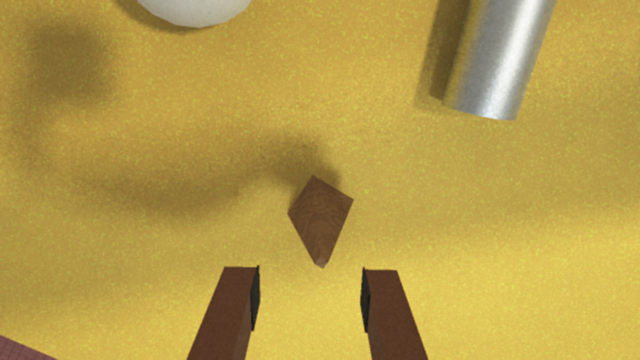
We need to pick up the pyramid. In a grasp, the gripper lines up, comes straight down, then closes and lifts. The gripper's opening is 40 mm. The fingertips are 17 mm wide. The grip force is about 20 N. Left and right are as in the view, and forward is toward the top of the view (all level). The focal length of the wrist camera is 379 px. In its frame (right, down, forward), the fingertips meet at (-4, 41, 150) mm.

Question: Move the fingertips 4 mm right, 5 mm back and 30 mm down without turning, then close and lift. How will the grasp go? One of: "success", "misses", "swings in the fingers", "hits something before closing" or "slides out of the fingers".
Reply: success
